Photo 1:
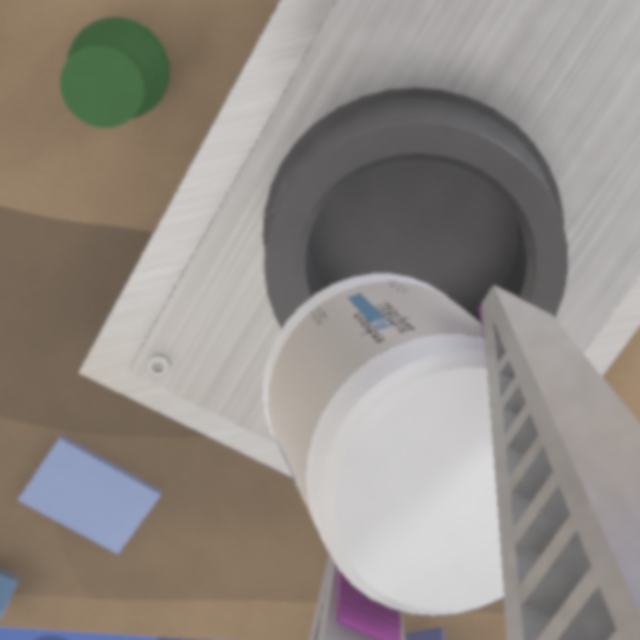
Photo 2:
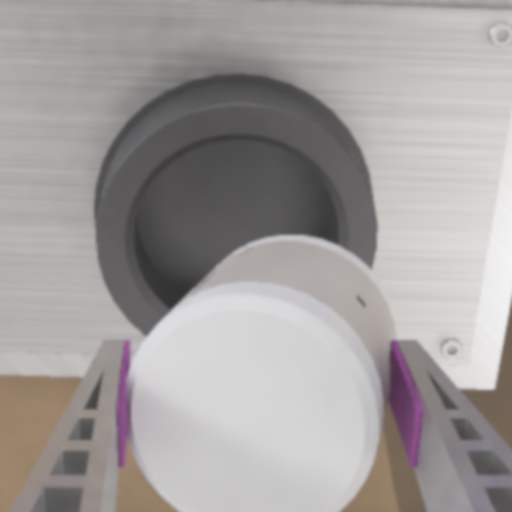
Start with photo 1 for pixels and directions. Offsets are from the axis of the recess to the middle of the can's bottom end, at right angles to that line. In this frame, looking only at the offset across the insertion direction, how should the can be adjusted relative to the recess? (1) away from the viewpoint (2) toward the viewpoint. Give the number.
2

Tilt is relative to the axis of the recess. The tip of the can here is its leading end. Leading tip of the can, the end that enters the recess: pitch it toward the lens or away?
Toward the lens

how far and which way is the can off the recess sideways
10 mm left

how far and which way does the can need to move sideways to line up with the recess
10 mm right

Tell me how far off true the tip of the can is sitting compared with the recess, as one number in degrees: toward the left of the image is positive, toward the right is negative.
16°

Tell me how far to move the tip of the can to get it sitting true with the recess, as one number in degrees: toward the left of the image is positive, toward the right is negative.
-16°
